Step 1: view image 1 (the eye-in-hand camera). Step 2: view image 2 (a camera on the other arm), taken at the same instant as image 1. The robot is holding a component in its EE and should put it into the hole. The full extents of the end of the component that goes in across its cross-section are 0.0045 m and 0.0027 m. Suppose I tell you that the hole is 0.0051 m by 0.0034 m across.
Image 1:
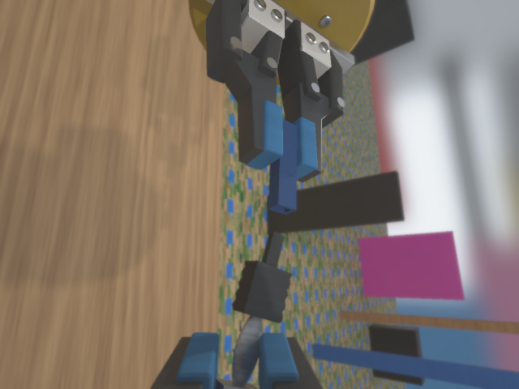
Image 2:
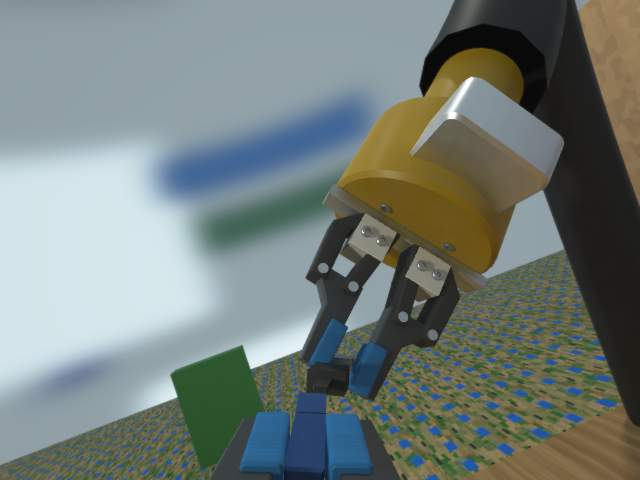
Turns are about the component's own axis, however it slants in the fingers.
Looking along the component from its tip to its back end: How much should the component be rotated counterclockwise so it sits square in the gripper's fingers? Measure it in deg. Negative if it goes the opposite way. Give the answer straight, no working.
-28.6
